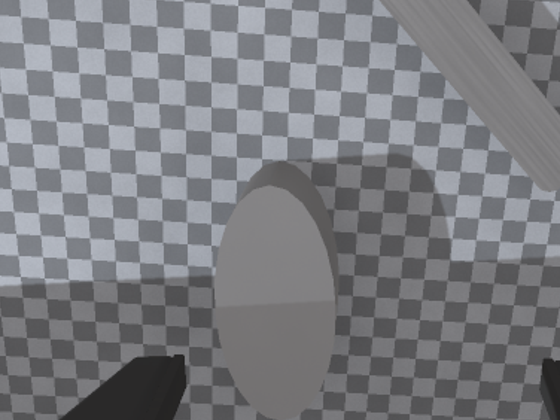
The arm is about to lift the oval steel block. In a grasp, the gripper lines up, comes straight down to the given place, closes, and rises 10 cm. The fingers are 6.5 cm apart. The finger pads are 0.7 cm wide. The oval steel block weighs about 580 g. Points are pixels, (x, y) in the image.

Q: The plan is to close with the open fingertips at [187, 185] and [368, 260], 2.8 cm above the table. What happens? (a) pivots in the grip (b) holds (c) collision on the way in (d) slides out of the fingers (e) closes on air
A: e
